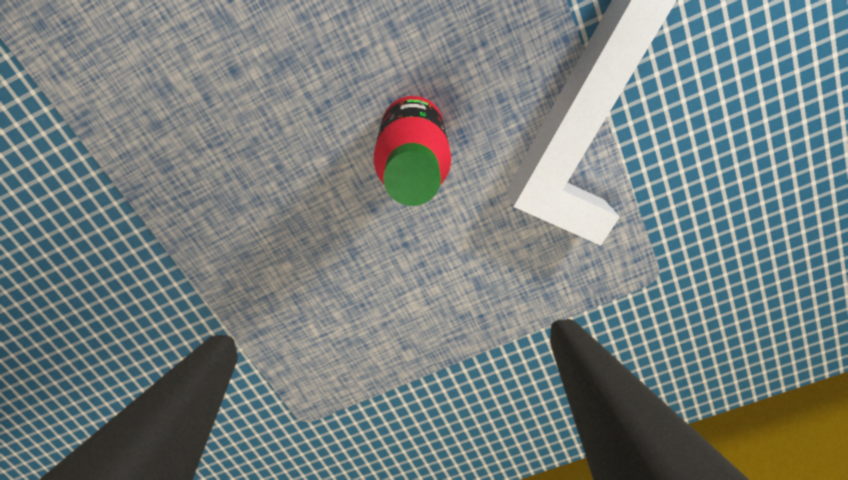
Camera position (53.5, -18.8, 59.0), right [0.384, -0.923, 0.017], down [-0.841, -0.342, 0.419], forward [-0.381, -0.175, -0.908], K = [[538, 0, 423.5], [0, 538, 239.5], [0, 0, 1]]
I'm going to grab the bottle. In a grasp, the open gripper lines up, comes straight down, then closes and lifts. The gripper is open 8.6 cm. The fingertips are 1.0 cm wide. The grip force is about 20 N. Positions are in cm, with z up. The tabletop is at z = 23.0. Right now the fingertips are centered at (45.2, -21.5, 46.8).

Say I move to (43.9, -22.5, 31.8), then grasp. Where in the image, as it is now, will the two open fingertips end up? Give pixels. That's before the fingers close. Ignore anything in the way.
(331, 205) and (490, 198)

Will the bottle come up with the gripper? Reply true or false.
false

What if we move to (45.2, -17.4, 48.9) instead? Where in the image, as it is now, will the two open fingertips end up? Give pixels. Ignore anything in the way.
(28, 349) and (411, 332)

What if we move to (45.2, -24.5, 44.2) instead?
(350, 327) and (612, 315)

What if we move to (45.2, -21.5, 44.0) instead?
(262, 295) and (530, 283)
